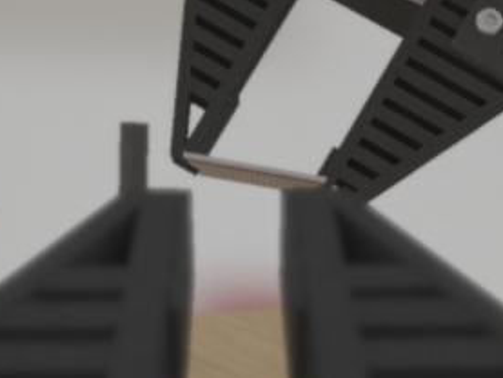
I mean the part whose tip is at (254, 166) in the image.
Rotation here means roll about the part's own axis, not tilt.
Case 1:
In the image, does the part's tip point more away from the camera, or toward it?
toward
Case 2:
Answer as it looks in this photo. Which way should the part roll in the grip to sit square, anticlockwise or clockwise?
clockwise
